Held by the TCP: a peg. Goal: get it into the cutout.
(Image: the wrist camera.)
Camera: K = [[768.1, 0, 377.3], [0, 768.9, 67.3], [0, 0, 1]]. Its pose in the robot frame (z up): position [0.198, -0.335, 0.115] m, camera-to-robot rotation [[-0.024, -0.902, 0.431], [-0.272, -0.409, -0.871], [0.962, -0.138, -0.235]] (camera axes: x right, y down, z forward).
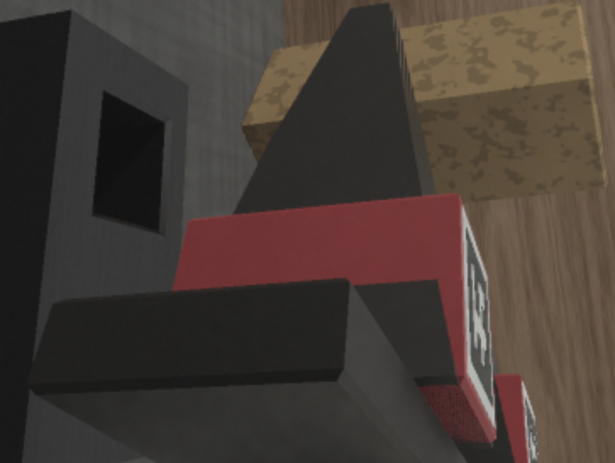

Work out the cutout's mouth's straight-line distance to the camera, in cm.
14.6 cm
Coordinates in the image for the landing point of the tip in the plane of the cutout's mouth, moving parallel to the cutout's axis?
[111, 154]
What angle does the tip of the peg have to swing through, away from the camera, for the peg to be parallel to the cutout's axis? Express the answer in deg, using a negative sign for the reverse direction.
-1
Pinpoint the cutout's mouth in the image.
[136, 162]
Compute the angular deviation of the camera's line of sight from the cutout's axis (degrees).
58
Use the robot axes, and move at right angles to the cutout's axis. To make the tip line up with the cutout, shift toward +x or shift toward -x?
+x
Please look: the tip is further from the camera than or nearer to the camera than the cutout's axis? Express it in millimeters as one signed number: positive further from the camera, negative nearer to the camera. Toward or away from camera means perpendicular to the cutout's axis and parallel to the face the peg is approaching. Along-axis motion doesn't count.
-7
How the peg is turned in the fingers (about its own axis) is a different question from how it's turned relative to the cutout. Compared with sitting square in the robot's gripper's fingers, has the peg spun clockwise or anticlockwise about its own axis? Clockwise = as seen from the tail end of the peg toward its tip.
clockwise
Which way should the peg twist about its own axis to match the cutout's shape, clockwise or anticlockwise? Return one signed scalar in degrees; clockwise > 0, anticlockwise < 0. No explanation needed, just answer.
-34
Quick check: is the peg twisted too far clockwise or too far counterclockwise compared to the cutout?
clockwise
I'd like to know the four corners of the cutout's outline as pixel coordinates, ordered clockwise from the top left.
[106, 88], [169, 122], [163, 230], [95, 211]
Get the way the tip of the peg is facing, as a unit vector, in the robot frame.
[0.00, -0.02, -1.00]
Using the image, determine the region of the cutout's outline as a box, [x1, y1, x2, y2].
[95, 88, 169, 230]
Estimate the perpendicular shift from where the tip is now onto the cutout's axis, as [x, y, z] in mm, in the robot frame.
[1.0, -7.5, 0.0]
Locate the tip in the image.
[276, 133]
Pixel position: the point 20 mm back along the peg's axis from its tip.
[395, 118]
